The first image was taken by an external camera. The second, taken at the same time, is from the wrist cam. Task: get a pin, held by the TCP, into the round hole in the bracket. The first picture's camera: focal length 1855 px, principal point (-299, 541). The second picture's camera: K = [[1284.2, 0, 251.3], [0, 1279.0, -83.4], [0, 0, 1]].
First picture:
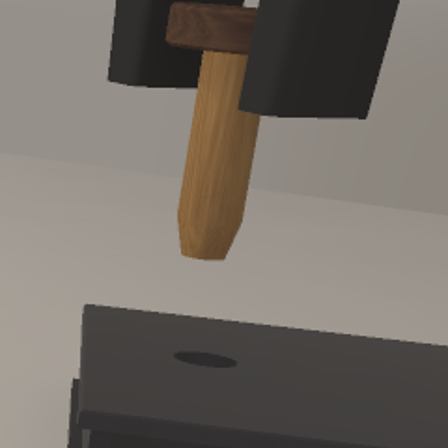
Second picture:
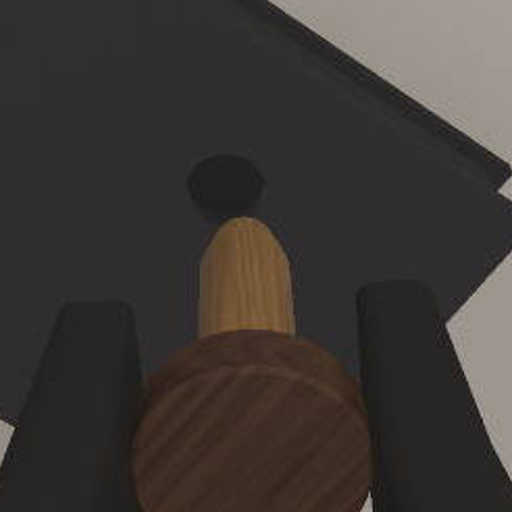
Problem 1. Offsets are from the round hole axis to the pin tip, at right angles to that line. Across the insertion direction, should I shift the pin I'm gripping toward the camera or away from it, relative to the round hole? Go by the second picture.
I should shift it away from the camera.
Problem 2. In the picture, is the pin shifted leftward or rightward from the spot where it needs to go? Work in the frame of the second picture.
It's shifted rightward.
